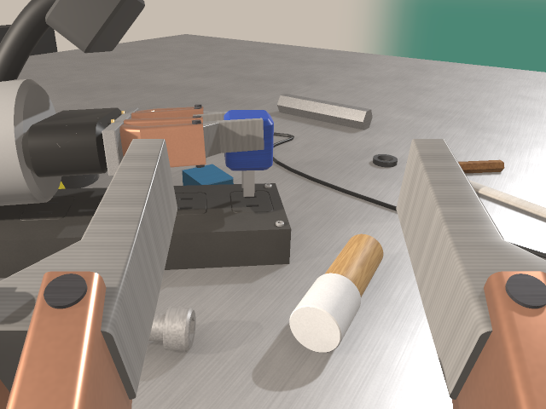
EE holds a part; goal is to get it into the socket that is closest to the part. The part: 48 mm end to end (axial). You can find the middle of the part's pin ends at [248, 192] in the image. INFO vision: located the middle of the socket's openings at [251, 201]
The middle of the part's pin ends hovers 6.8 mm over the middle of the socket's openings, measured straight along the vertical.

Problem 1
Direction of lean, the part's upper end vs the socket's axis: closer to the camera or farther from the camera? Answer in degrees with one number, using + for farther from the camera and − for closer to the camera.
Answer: 0

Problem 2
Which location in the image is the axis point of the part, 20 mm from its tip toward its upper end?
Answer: [248, 160]

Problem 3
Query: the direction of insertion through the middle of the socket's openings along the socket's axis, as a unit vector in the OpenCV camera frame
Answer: [-0.03, 0.90, 0.43]

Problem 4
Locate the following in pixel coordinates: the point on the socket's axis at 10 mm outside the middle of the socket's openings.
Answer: [251, 186]

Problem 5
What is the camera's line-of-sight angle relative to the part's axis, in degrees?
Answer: 66

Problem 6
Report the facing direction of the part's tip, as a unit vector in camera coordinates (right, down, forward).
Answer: [-0.03, 0.90, 0.43]

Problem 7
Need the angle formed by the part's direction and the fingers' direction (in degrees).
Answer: 93

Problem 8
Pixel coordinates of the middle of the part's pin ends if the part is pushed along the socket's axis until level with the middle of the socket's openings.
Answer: [247, 202]
